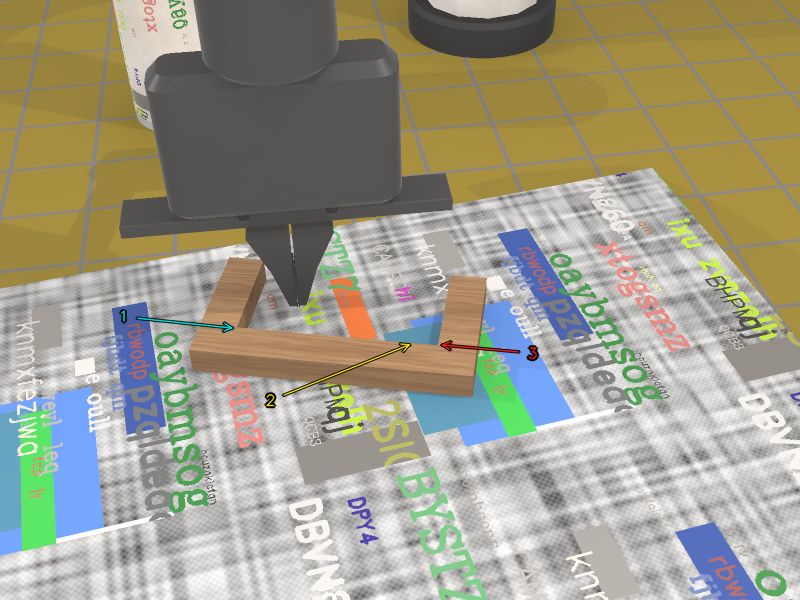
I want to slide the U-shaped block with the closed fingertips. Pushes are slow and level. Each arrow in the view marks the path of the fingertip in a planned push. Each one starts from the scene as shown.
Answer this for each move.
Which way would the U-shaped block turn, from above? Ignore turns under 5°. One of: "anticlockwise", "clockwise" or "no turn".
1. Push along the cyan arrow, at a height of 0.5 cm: no turn
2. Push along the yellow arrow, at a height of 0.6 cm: anticlockwise
